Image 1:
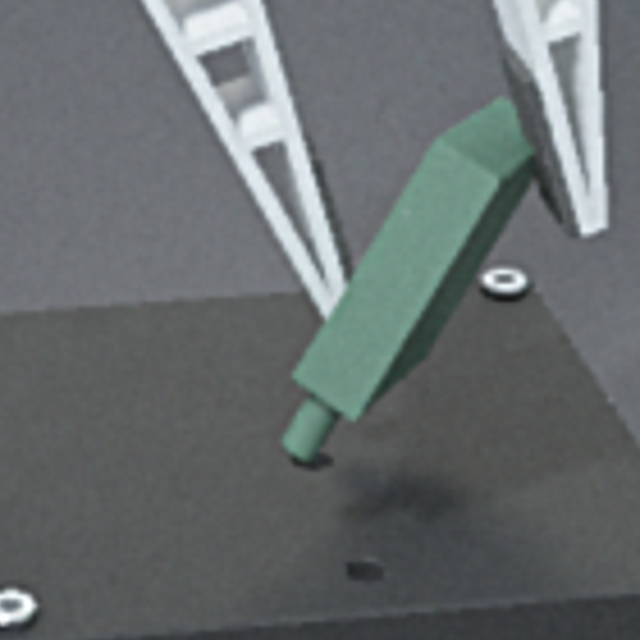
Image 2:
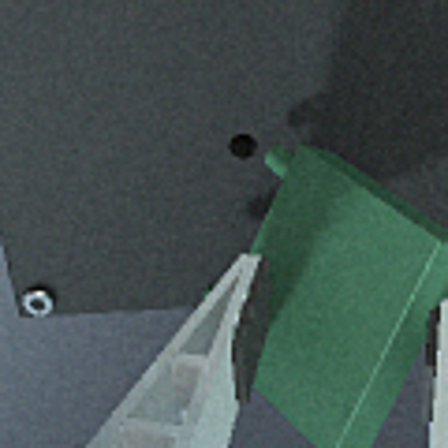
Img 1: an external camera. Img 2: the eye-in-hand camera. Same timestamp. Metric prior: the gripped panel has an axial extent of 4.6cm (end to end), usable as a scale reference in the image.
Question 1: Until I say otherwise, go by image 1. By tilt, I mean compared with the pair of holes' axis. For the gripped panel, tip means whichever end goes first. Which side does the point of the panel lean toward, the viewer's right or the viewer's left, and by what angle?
The viewer's left, 29.0°
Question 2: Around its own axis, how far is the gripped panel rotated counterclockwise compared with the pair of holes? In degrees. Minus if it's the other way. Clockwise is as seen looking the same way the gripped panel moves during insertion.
-31.4
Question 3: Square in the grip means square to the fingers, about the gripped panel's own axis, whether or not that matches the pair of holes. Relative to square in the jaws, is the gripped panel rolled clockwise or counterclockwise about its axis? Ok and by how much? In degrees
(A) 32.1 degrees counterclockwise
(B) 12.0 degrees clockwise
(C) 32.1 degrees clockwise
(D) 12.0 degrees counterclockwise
C
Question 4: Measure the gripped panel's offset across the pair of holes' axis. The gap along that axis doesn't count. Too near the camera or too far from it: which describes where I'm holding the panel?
Too far from it.
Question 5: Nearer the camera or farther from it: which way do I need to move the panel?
Nearer the camera.
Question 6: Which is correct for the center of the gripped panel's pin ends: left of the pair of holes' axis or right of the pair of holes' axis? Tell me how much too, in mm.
left, 2.2 mm
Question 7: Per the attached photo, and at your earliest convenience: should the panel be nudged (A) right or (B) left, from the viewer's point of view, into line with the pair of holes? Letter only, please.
A
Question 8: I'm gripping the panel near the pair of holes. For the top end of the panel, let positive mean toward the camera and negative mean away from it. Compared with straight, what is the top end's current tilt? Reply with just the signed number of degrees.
-7.1
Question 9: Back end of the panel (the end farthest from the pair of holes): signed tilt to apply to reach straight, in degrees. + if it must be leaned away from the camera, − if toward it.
-7.1°
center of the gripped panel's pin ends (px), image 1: [323, 429]
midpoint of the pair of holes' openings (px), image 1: [337, 513]
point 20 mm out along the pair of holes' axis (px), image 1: [341, 372]
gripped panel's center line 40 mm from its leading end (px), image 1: [477, 174]
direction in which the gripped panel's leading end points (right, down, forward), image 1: [-0.50, 0.86, 0.10]
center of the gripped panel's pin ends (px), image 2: [242, 224]
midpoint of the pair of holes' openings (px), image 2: [245, 209]
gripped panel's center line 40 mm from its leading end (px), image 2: [377, 337]
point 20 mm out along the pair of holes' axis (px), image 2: [253, 269]
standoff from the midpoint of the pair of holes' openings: 10.2 mm
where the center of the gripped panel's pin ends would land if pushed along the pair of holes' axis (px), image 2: [238, 195]
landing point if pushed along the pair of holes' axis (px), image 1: [321, 500]
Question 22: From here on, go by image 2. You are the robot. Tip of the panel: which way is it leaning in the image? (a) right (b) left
b
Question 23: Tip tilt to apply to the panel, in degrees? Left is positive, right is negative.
-29.7°
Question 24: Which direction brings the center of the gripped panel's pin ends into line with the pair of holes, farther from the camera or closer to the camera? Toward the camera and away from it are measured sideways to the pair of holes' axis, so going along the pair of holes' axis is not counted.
farther
